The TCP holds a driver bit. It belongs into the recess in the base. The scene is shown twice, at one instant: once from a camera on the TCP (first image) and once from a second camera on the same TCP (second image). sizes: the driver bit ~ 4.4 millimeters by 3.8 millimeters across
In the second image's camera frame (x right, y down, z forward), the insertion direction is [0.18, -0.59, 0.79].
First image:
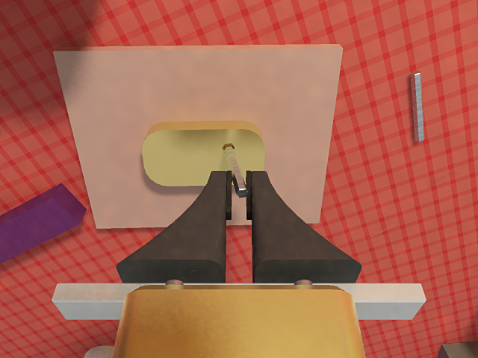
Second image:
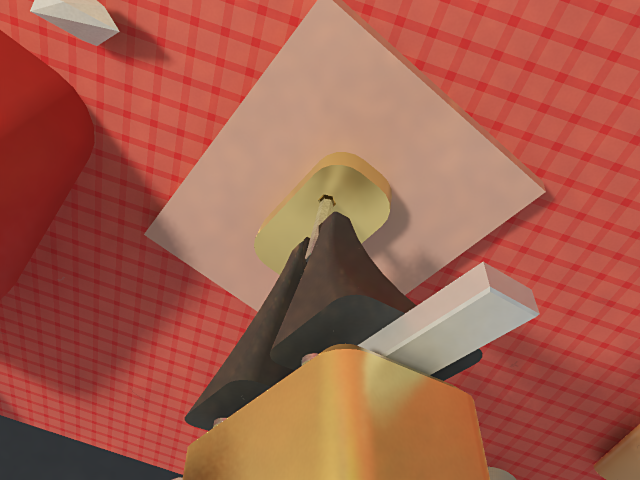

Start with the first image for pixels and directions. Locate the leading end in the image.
(229, 150)
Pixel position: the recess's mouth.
(228, 148)
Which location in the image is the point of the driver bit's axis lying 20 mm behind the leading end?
(236, 174)
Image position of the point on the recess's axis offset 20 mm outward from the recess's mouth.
(229, 173)
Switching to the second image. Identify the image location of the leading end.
(326, 204)
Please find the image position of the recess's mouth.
(326, 202)
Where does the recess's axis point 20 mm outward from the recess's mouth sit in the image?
(315, 238)
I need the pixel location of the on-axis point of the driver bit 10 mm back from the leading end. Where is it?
(323, 219)
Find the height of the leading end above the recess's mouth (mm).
1.5
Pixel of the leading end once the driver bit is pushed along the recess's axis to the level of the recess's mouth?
(327, 201)
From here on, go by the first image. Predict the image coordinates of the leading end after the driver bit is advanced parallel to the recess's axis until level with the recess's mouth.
(229, 148)
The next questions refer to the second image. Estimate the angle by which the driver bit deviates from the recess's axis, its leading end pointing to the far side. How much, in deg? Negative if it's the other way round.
7
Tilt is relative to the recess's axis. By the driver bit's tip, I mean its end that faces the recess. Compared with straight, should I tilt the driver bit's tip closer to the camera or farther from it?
Closer to the camera.
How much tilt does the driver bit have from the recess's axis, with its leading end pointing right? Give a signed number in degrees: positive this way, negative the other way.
-2
